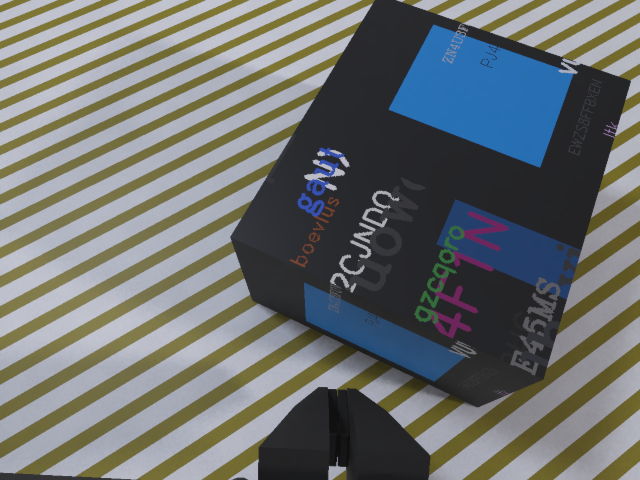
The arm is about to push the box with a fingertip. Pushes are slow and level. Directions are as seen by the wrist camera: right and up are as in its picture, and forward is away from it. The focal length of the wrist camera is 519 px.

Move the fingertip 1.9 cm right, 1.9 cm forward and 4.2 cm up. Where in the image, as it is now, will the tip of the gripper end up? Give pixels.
[398, 245]

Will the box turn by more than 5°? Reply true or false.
false
